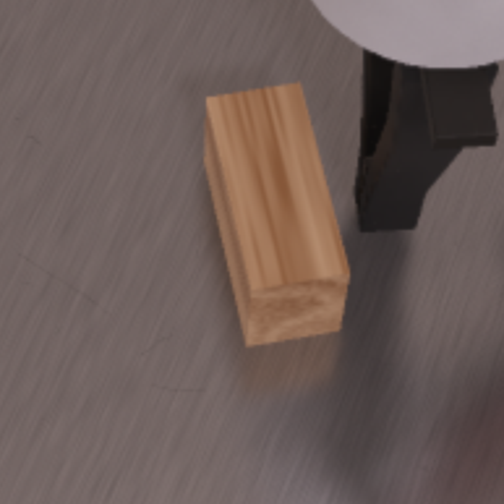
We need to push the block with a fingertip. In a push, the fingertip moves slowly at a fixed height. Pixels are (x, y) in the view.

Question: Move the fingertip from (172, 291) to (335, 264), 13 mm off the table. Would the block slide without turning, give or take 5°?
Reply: No.
